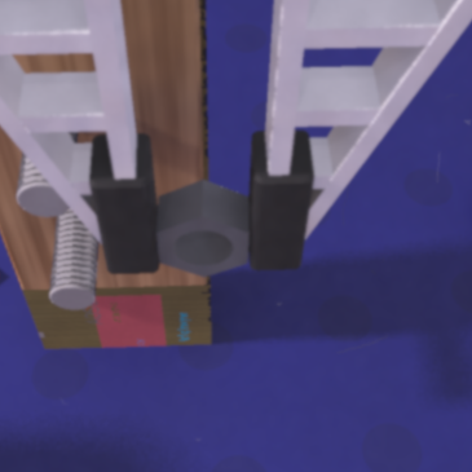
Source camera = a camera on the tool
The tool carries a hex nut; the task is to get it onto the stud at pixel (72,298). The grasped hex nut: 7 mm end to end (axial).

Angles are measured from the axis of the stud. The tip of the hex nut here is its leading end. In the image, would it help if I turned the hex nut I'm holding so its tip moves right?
No

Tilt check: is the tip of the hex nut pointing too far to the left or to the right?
right

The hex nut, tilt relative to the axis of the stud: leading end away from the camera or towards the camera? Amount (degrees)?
0 deg

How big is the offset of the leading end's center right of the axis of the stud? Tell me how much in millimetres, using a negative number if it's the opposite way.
20.2

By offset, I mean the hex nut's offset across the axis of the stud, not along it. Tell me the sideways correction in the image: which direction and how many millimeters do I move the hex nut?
Left, 20.2 mm

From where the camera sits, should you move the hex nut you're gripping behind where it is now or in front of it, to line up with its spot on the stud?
Behind

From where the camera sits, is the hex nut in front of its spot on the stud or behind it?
in front

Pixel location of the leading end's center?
[204, 210]

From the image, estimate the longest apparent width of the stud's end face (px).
45 px

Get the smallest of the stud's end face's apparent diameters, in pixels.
23 px

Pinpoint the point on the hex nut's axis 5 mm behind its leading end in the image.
[203, 238]

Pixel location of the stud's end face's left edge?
[49, 298]

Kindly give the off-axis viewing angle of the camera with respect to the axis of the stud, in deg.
59 deg

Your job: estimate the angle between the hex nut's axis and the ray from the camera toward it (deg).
52 deg

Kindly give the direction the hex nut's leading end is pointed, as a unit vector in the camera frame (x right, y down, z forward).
[0.00, -0.83, 0.56]

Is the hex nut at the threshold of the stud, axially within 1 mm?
yes

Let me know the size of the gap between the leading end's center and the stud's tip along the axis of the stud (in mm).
0.4 mm

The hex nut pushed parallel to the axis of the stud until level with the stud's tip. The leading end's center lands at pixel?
[203, 208]

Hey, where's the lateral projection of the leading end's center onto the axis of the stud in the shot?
[72, 300]

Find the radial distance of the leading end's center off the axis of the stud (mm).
33.3 mm
